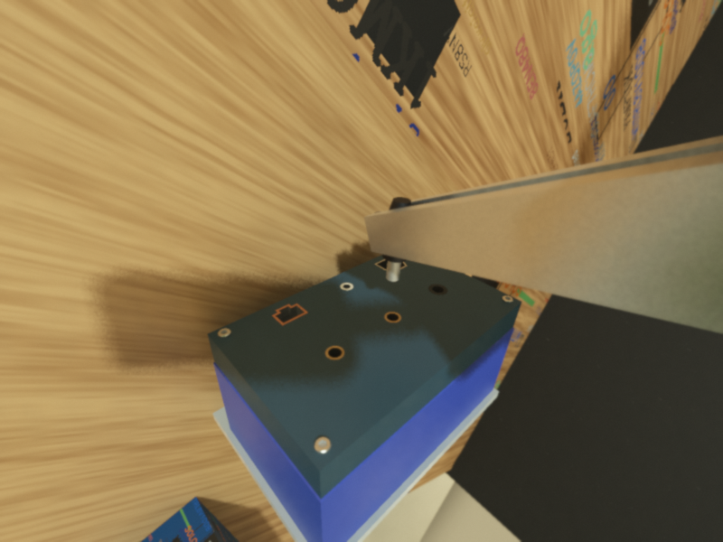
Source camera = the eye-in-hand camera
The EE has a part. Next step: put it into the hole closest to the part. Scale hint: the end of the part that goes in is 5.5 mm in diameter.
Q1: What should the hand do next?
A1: Tilt the part's rear end 2.1 degrees to the near side, pivoting on its tip. Shift the part 1.9 mm right and 8.6 mm to the far side. Then guide it straight in.
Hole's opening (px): x=392, y=317
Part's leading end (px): x=392, y=279
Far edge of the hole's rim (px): x=393, y=313
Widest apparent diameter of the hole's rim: 12 px
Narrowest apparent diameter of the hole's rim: 8 px
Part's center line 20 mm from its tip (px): x=397, y=236
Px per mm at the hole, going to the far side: 1.3
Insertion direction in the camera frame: [-0.04, 0.84, 0.54]
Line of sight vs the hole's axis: 50.7 degrees
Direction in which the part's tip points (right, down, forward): [-0.06, 0.86, 0.51]
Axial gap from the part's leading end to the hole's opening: 27.2 mm
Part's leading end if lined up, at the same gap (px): x=397, y=269
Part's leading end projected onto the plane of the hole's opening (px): x=387, y=328
